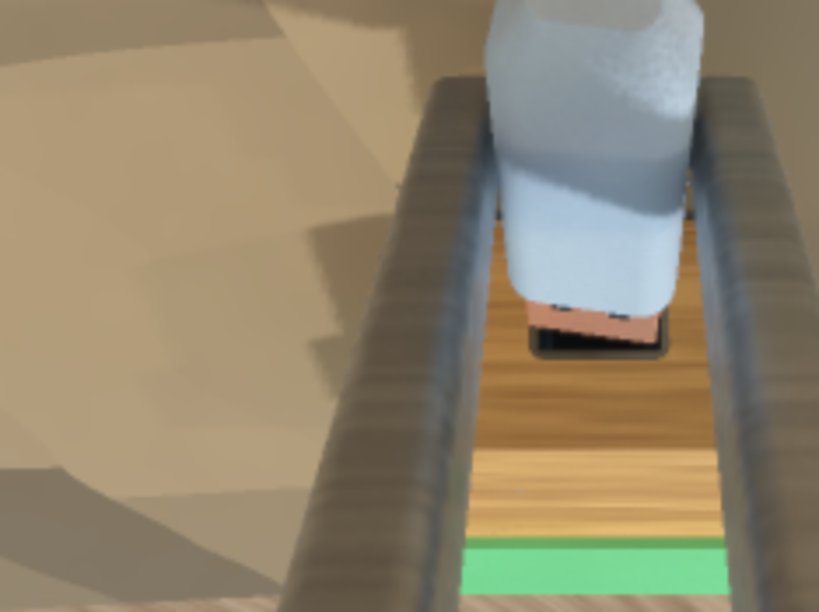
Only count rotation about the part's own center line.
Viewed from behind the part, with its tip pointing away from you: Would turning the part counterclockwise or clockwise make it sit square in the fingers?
Counterclockwise

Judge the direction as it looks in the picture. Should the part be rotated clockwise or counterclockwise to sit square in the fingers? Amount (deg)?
8.7 degrees counterclockwise

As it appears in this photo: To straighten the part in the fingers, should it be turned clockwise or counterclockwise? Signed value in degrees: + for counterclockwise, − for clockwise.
8.7
